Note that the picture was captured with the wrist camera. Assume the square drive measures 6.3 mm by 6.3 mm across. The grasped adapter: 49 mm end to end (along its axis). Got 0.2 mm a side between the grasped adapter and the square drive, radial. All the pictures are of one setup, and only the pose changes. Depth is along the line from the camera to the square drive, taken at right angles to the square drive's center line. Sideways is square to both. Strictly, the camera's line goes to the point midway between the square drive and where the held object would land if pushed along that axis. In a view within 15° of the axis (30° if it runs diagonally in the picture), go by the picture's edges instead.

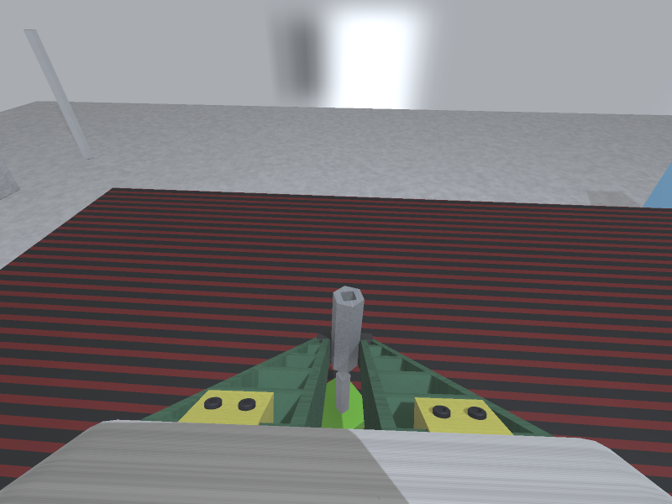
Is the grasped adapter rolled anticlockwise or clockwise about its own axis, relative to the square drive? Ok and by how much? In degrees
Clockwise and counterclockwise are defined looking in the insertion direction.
clockwise, 23°
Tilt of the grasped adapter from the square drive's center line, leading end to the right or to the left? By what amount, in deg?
left, 1°
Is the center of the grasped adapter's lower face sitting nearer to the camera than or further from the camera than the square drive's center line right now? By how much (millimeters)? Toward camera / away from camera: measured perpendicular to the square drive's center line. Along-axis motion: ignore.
0.0 mm
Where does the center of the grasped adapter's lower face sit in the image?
[343, 362]
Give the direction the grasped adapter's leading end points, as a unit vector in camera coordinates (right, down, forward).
[-0.03, 0.84, 0.55]

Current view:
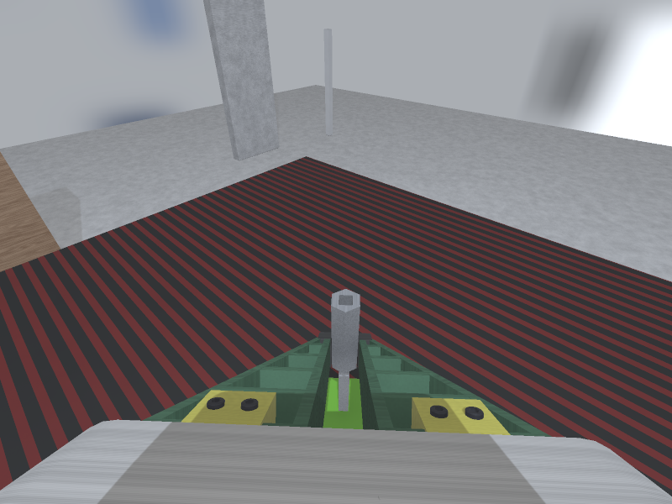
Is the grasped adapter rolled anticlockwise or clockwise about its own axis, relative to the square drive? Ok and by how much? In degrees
0°
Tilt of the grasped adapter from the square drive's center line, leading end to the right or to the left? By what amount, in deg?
0°
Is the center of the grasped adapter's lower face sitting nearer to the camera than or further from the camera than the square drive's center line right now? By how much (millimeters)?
0.0 mm
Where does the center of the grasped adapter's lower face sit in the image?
[344, 361]
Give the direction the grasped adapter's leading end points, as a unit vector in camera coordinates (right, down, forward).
[0.00, 0.80, 0.60]

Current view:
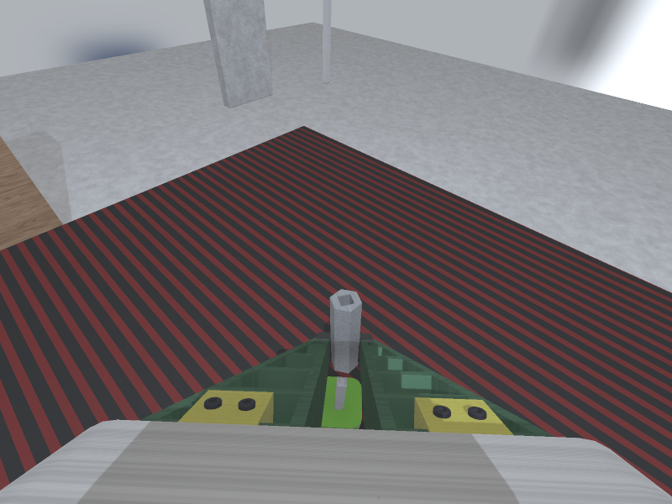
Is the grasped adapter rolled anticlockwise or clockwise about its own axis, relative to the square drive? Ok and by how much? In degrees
anticlockwise, 18°
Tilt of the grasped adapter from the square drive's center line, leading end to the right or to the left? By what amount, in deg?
right, 3°
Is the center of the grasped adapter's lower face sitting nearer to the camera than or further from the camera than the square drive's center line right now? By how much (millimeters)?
nearer, 1.4 mm
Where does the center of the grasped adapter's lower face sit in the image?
[344, 361]
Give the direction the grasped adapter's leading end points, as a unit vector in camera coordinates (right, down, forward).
[0.00, 0.80, 0.60]

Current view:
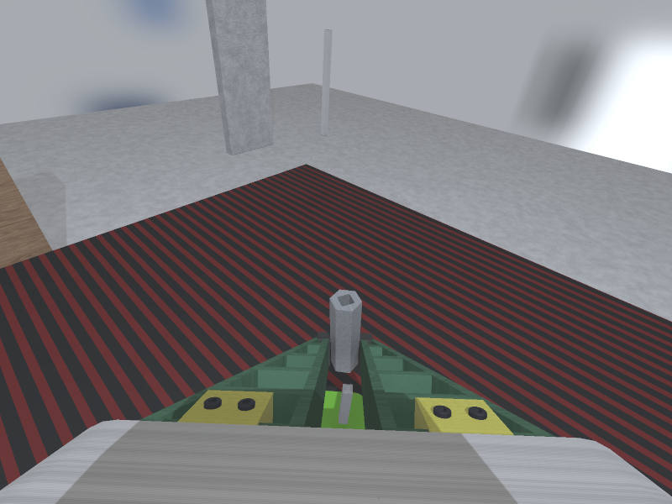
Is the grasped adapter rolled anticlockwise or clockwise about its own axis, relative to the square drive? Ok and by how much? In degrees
anticlockwise, 23°
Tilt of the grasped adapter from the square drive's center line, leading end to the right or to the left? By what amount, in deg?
right, 4°
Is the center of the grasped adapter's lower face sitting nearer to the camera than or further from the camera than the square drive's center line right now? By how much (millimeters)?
nearer, 2.5 mm
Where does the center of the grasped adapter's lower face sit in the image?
[344, 361]
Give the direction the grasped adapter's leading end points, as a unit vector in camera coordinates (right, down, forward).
[0.00, 0.80, 0.60]

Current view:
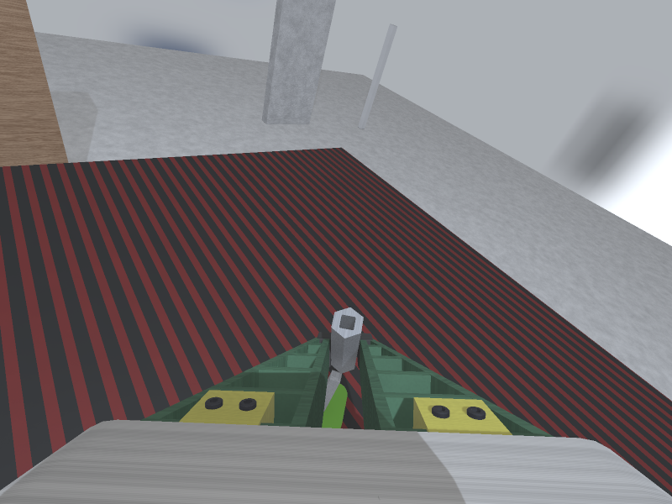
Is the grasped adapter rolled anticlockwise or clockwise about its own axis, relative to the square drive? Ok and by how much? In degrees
anticlockwise, 3°
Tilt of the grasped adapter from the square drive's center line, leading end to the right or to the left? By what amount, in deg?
right, 7°
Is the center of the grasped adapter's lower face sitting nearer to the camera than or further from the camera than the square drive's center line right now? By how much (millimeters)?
further, 2.0 mm
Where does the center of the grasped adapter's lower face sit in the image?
[343, 360]
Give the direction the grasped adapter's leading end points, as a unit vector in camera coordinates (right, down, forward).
[-0.02, 0.61, 0.79]

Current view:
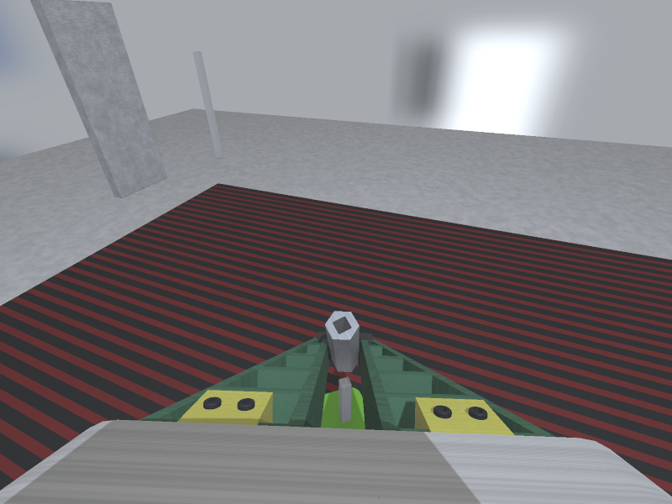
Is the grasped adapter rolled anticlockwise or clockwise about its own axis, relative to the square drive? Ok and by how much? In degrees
anticlockwise, 9°
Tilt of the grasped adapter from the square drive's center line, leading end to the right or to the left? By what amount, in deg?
right, 2°
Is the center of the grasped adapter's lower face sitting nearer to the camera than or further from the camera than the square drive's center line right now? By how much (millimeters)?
further, 1.9 mm
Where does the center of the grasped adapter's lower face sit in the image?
[345, 359]
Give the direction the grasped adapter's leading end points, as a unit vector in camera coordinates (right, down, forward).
[0.05, 0.59, 0.81]
